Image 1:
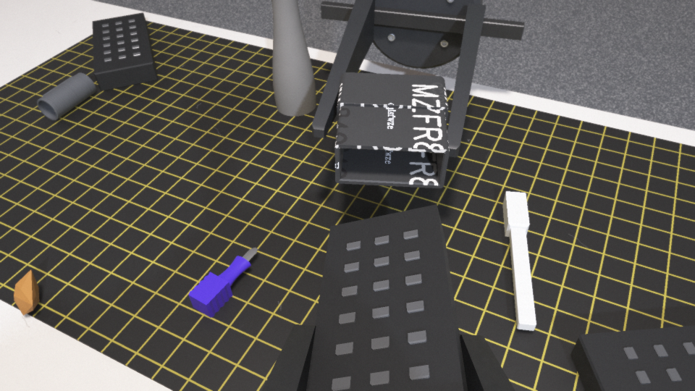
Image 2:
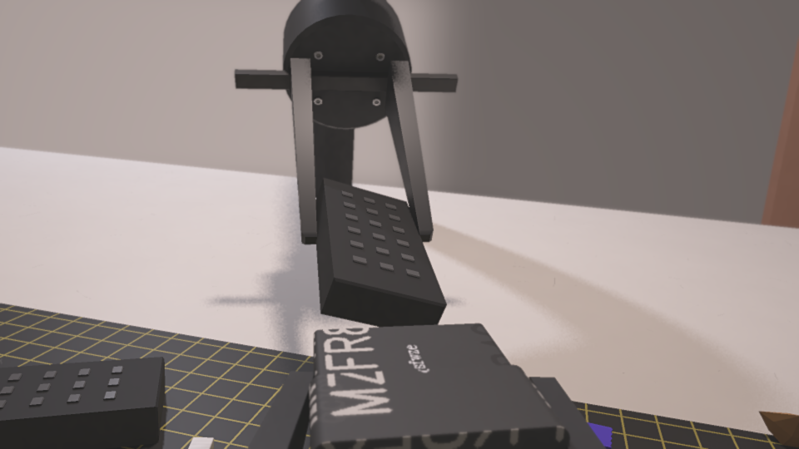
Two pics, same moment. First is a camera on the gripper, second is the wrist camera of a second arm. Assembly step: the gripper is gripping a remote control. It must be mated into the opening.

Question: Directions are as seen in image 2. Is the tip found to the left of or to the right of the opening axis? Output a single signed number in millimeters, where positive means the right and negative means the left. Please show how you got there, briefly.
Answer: Tip at (385, 310), opening at (399, 362)
Gap along the axis ≈ 38.1 mm
Pushed straight in, it lands at (402, 360)
Its miss has a component of 3.6 px to the right
Scale that way ≈ 3.53 px/mm
Offset = 3.6 / 3.53 = 1.0 mm
So: 1.0
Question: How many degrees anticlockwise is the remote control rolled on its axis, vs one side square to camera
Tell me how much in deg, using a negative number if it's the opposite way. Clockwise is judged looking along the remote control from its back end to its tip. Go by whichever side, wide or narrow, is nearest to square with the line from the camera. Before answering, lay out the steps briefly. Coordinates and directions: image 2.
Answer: Across its tip, its midline runs from (329, 297) to (437, 322)
Square to the camera, that would run from (328, 323) to (441, 297)
So it's rolled about 31° anticlockwise
So: 31
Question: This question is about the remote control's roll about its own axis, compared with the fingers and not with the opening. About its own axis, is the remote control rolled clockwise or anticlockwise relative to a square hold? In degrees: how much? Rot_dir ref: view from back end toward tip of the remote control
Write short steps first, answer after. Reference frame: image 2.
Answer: Across its tip, its midline runs from (329, 297) to (437, 322)
Square in the fingers, that would run from (326, 312) to (441, 308)
So it's rolled about 17° anticlockwise
So: anticlockwise, 17°
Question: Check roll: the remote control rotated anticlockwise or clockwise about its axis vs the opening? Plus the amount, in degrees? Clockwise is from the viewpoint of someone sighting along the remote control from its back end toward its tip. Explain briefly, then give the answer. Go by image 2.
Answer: Across its tip, its midline runs from (329, 297) to (437, 322)
Matched to the opening, that would run from (326, 312) to (441, 308)
So it's rolled about 17° anticlockwise
So: anticlockwise, 17°
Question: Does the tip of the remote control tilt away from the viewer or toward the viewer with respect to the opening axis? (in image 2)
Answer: away
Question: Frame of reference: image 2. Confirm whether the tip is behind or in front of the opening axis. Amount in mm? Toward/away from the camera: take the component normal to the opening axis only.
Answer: in front, 0.4 mm
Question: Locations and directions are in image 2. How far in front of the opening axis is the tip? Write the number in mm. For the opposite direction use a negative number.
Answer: 0.4
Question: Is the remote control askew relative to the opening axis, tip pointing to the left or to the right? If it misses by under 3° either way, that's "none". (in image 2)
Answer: left
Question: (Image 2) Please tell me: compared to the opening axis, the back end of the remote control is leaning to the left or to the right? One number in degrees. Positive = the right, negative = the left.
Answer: 4
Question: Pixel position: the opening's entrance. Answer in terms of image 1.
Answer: (390, 167)
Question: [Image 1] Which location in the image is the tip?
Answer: (387, 230)
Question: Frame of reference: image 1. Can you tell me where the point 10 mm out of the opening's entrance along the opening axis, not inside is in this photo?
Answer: (390, 182)
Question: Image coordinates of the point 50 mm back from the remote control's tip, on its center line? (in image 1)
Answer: (387, 323)
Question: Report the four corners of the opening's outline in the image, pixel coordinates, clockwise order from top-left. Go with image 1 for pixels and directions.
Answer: (340, 148), (443, 153), (438, 184), (340, 179)
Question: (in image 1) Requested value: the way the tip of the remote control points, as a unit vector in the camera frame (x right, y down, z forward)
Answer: [0.06, -0.52, 0.85]
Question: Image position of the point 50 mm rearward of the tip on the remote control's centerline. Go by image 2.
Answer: (369, 243)
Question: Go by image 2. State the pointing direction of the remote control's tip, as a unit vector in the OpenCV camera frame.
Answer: [0.15, 0.43, -0.89]
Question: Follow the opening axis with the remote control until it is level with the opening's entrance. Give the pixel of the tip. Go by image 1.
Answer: (388, 165)
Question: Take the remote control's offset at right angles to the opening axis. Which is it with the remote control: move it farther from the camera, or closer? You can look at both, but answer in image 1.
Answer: Move it farther from the camera, 0.7 mm.
